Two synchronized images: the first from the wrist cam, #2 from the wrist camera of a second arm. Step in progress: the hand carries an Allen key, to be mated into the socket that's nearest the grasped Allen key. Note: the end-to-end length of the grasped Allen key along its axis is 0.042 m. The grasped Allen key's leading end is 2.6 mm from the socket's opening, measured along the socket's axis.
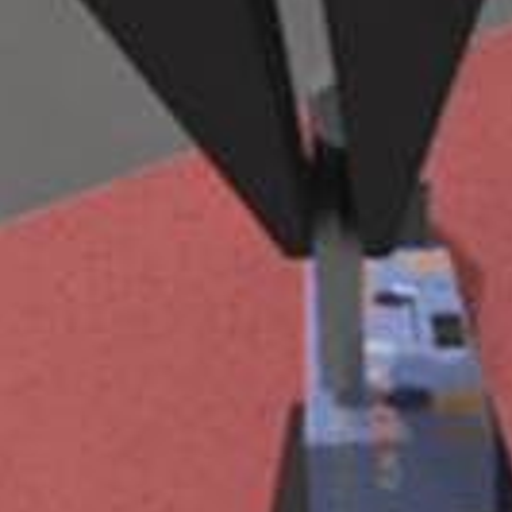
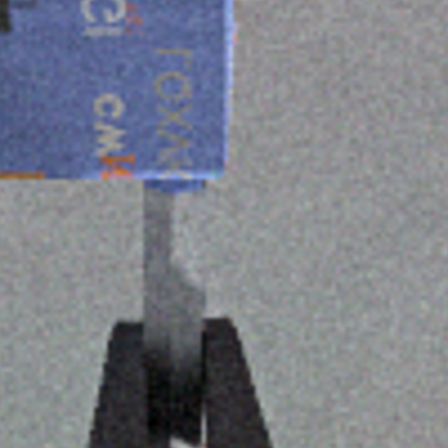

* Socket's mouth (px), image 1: [409, 396]
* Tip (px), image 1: [342, 385]
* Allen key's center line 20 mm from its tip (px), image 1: [337, 243]
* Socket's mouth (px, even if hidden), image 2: [84, 152]
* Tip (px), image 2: [175, 177]
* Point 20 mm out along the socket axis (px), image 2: [92, 328]
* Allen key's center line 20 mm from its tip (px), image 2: [174, 341]
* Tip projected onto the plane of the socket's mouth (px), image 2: [175, 153]
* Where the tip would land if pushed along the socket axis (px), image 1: [343, 401]

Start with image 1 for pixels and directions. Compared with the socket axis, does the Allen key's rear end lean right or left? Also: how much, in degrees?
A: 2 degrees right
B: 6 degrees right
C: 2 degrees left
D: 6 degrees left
A

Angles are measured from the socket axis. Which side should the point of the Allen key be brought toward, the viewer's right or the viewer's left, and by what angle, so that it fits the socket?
The viewer's right, 2°

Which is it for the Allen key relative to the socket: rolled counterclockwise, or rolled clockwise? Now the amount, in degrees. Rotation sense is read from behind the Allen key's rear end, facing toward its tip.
Can't tell exactly from this view: probably between 3 degrees clockwise and 31 degrees counterclockwise. A closer look or another angle would help.

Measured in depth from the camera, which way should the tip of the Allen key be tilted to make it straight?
Away from the camera

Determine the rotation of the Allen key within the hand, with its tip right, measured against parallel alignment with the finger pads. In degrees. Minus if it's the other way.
-1
